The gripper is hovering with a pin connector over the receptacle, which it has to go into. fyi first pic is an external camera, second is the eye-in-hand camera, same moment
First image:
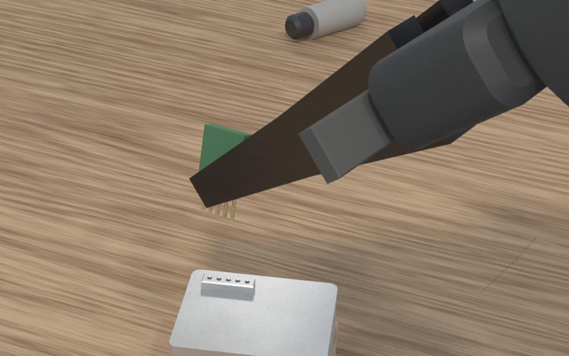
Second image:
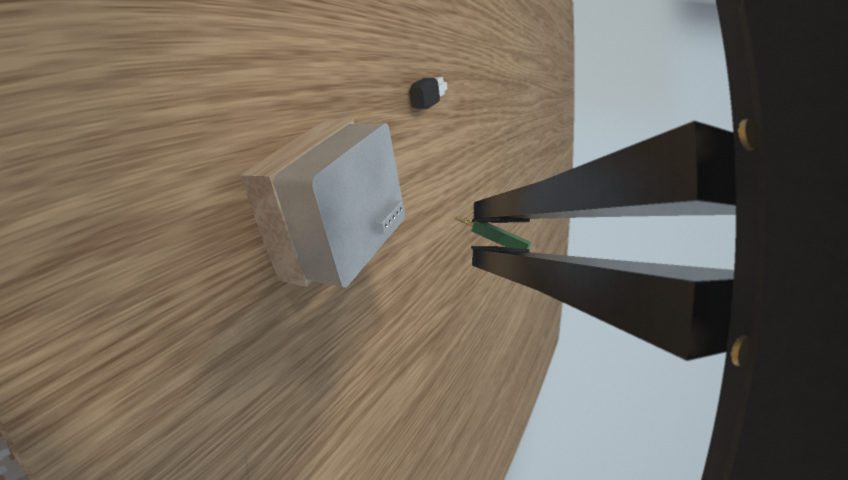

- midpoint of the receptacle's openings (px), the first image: (228, 279)
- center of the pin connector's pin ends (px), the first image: (217, 214)
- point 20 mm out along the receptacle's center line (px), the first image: (229, 234)
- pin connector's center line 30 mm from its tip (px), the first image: (227, 132)
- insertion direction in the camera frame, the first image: [-0.04, 0.86, 0.51]
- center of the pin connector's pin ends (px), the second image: (458, 217)
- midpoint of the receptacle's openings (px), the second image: (393, 217)
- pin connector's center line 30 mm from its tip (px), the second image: (526, 247)
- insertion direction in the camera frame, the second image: [-0.91, -0.11, 0.41]
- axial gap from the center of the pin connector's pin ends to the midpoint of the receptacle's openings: 27.8 mm
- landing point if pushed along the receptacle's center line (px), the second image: (398, 211)
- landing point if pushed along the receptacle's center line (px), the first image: (216, 278)
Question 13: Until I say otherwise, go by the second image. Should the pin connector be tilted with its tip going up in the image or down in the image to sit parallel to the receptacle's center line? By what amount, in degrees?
down, 17.6°
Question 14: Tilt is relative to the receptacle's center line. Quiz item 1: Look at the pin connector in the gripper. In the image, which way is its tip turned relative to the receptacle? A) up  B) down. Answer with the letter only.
A
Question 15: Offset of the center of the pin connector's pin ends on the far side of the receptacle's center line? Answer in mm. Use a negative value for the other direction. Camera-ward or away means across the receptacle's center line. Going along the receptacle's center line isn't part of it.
3.7
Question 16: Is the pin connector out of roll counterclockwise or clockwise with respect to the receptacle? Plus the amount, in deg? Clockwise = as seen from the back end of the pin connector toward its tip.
clockwise, 32.9°
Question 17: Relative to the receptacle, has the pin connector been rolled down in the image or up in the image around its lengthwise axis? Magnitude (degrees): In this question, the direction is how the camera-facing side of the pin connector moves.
up, 32.9°
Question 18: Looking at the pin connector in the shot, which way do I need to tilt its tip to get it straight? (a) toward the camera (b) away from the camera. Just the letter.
b
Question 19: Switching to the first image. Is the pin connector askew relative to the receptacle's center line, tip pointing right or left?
left
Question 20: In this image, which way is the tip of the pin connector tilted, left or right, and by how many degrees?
Left, 6.3 degrees
